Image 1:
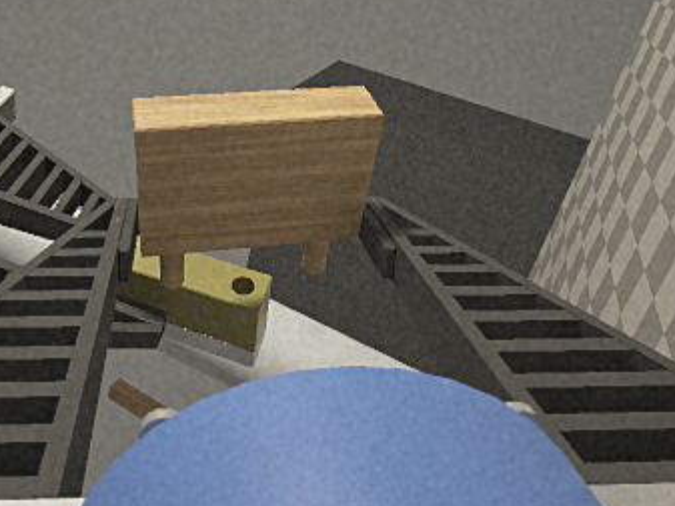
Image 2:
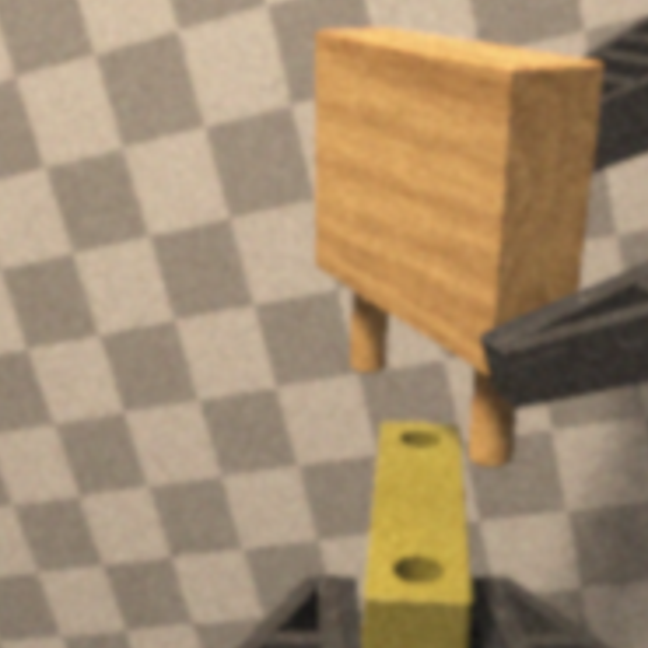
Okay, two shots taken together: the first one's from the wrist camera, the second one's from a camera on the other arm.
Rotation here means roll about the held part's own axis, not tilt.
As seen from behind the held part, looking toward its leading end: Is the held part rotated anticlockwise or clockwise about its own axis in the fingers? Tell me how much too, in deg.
6° anticlockwise
